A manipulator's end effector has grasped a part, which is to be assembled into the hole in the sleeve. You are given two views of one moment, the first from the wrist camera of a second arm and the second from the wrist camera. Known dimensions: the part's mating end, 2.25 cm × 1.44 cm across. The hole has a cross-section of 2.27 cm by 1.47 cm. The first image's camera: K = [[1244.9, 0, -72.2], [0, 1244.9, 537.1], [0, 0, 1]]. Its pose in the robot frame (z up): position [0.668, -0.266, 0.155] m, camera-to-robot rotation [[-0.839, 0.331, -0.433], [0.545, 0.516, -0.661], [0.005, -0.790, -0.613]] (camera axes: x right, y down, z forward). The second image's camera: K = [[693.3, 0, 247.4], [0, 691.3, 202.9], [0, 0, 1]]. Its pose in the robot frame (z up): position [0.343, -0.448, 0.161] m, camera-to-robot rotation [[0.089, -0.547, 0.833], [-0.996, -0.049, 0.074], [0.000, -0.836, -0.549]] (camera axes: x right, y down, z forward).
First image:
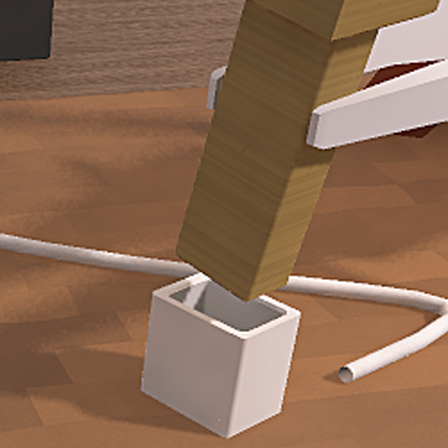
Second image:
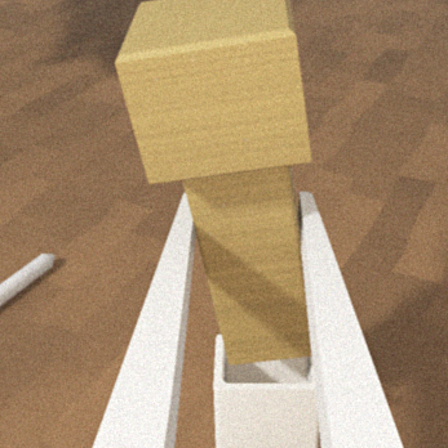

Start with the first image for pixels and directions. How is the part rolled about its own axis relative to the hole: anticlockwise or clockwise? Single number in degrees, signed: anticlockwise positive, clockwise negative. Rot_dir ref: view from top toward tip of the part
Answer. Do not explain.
0
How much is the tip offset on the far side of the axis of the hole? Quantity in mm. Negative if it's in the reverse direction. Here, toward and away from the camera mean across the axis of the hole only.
1
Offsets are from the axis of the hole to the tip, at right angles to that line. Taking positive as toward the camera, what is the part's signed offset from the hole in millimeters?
-1 mm
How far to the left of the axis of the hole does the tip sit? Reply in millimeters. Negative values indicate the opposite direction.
0
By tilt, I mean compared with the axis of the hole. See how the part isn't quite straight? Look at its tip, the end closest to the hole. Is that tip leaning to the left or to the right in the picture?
Left
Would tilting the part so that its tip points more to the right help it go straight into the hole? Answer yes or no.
yes
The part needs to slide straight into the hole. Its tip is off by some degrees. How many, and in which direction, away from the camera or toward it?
5 degrees, away from the camera.
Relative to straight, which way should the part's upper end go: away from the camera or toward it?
Its upper end should go away from the camera.
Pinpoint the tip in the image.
(229, 271)
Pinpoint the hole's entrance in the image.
(225, 302)
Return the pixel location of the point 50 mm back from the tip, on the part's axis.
(299, 51)
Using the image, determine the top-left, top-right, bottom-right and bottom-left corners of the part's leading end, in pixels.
(177, 256), (214, 242), (281, 286), (244, 302)
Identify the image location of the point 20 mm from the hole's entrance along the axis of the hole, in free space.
(239, 218)
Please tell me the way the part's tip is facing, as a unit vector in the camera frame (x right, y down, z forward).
[-0.10, 0.70, 0.70]
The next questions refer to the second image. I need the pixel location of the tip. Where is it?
(272, 342)
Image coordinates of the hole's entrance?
(267, 360)
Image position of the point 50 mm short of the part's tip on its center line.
(240, 179)
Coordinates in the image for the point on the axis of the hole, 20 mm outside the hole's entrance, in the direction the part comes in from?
(269, 303)
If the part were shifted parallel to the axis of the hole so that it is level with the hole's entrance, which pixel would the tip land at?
(271, 362)
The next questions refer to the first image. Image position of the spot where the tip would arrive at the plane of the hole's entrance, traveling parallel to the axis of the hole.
(224, 300)
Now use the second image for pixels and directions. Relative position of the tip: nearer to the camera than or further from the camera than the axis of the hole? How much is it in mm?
nearer, 1 mm
